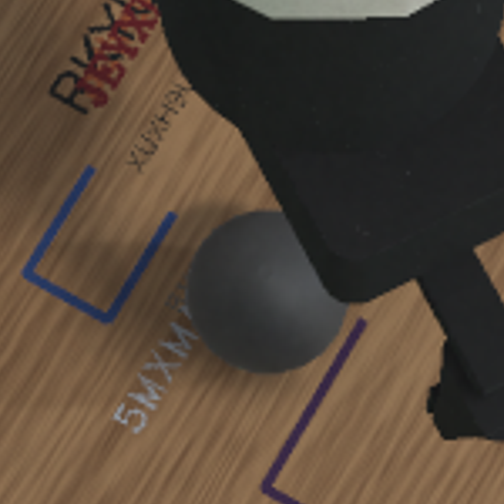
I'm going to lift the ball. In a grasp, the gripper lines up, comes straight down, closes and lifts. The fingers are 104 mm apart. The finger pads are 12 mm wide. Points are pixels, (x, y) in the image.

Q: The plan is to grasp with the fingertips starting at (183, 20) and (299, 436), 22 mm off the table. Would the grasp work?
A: Yes
